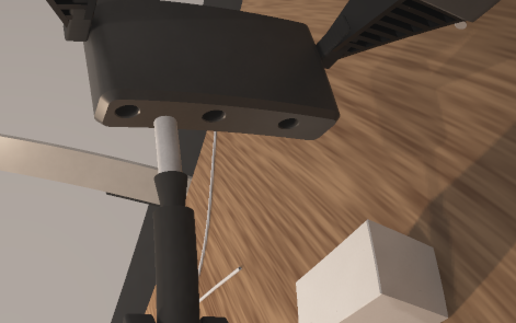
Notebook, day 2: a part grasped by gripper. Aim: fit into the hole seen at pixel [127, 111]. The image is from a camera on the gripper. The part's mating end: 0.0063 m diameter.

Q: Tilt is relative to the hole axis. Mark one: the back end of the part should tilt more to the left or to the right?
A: right
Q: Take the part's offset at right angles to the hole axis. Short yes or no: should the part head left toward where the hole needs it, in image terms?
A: Yes
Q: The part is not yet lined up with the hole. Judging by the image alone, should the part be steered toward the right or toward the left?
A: Toward the left
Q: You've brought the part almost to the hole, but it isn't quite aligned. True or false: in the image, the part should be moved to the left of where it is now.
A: True
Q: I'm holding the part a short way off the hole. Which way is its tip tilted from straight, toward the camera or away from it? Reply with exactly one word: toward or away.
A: away
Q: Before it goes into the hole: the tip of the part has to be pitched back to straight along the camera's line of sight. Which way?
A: Toward the lens
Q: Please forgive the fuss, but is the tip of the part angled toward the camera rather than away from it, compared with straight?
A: No
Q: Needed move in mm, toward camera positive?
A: -8.4 mm
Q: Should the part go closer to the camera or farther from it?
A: Farther
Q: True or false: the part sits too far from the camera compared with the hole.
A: False
